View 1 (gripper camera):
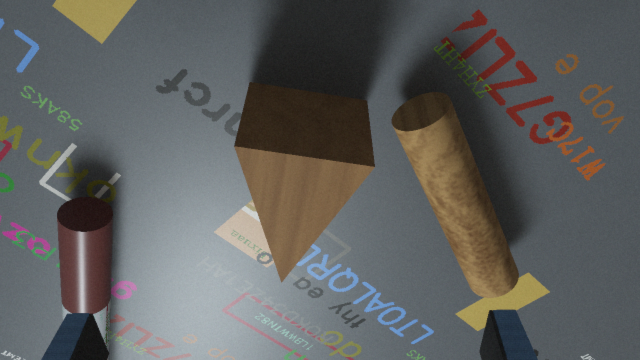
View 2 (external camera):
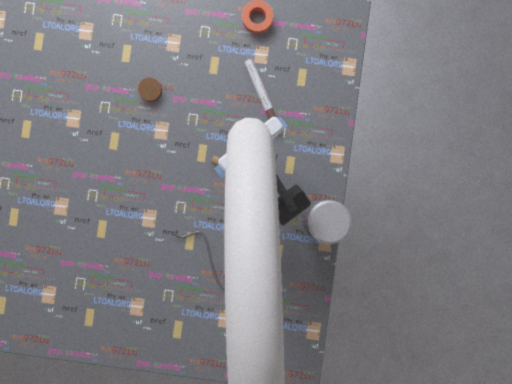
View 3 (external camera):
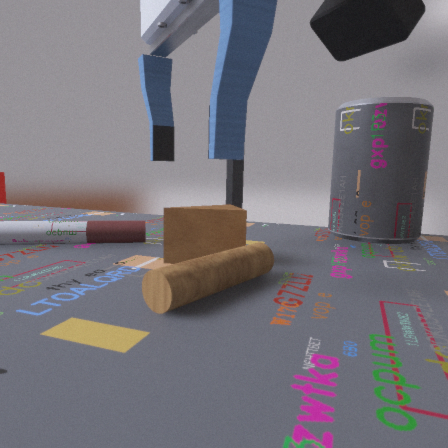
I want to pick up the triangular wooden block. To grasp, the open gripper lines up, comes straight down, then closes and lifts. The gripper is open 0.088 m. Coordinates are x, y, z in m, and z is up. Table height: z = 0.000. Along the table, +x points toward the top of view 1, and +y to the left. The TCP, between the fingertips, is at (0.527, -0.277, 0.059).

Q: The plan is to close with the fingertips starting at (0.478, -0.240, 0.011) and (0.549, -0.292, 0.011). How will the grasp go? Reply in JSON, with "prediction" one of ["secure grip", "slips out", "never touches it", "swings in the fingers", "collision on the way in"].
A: {"prediction": "collision on the way in"}
